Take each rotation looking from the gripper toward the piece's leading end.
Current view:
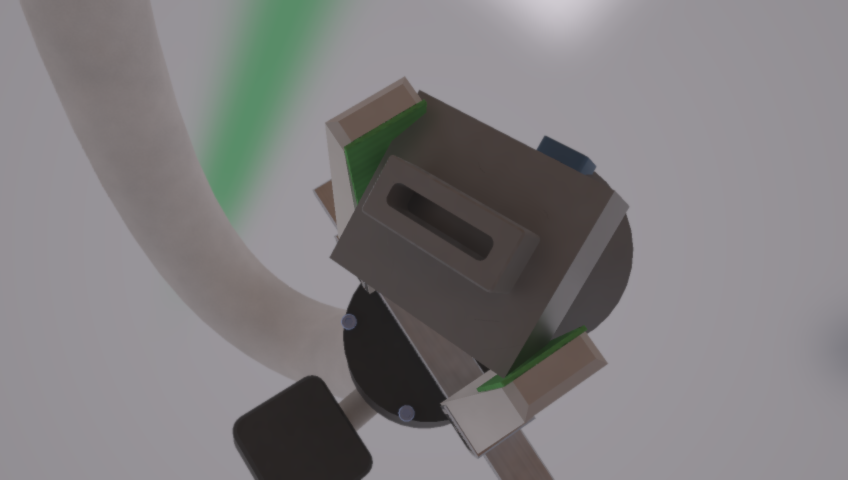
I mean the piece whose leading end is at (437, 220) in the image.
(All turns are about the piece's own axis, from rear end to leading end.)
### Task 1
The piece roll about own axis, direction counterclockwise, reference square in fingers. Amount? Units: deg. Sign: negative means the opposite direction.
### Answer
-25
